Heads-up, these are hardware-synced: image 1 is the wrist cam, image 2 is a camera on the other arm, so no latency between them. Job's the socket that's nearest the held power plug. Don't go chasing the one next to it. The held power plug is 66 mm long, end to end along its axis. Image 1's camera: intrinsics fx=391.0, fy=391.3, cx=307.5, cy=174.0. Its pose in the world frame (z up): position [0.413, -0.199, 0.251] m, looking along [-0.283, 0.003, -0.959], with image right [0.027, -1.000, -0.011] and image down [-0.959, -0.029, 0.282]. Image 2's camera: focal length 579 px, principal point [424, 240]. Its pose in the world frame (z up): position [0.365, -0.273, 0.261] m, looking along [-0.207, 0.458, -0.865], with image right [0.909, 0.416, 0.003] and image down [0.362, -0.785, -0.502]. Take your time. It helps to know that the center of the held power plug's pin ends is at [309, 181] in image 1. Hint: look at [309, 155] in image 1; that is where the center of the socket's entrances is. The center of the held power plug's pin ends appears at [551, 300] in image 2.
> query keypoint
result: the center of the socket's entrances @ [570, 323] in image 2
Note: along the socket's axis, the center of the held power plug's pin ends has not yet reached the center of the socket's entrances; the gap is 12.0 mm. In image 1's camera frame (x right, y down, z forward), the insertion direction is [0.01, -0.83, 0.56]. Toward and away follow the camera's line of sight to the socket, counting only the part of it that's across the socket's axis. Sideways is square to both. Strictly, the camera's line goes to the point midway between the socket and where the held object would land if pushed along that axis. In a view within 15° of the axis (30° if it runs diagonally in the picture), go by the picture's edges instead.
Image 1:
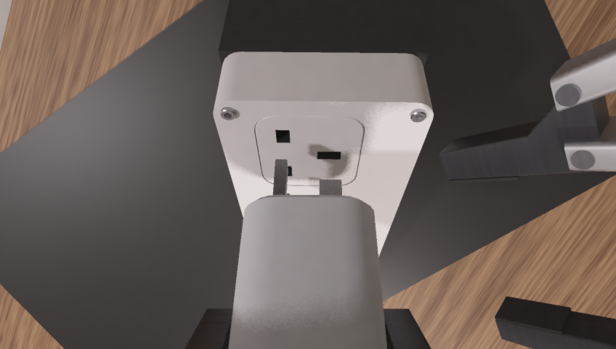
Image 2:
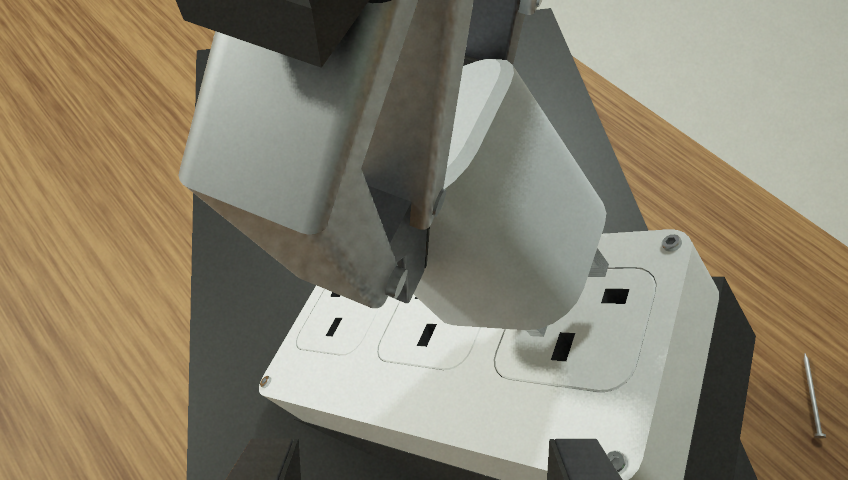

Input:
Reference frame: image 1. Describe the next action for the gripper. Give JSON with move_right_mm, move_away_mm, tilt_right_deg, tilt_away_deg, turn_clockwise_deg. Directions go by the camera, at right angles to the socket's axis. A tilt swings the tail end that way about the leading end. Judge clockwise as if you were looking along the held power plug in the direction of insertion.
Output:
{"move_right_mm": -0.2, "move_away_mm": 0.1, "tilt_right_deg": 0, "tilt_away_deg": 0, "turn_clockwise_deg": 0}
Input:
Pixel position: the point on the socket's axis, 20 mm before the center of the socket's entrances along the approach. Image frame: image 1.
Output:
[308, 200]
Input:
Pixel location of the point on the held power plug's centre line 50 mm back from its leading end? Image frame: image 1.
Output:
[308, 325]
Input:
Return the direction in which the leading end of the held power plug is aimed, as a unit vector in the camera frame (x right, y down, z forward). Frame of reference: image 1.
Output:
[0.01, -0.83, 0.56]
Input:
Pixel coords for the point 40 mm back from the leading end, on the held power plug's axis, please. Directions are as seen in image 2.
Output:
[472, 208]
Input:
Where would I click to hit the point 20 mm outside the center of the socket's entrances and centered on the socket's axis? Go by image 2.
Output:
[537, 283]
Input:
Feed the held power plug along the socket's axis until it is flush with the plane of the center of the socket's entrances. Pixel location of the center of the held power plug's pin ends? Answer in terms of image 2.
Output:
[570, 324]
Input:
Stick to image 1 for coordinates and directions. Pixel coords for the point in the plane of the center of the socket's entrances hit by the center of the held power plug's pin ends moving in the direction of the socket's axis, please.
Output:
[309, 155]
